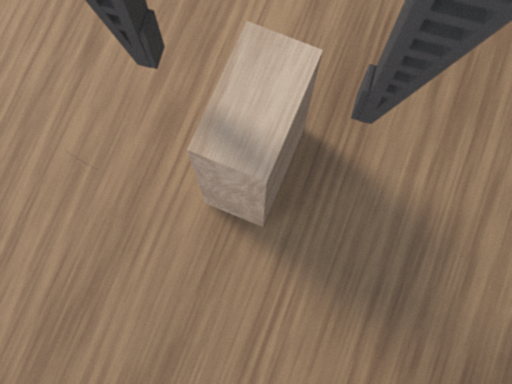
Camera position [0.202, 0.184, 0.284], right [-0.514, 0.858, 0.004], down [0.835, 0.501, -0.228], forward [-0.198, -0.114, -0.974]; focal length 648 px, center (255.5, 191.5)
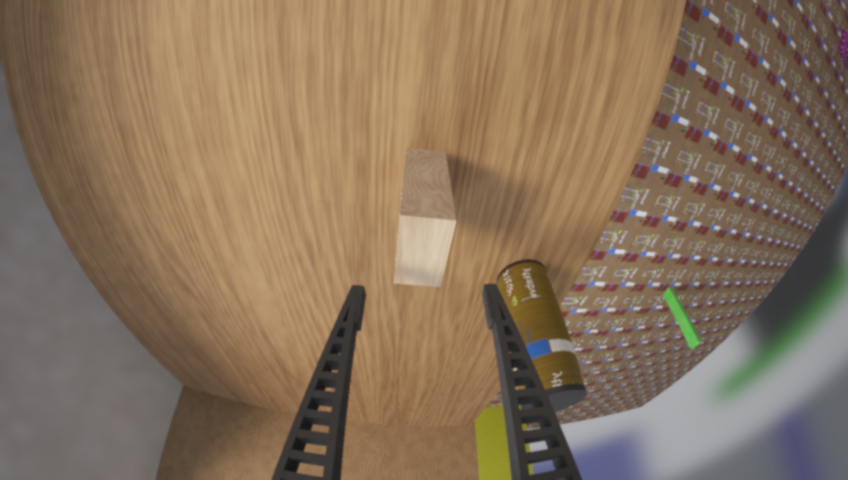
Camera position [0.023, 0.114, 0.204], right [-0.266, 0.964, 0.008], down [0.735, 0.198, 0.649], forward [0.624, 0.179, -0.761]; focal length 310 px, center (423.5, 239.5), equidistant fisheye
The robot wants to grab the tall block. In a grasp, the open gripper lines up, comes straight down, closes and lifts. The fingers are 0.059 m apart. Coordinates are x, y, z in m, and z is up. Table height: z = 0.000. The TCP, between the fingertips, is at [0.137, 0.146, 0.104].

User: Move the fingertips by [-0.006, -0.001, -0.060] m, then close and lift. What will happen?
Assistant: It's held firmly, and lifts cleanly.

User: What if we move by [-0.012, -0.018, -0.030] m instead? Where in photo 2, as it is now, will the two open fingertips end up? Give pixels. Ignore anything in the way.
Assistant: [342, 228] and [451, 226]

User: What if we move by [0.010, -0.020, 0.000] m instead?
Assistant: [326, 293] and [439, 294]
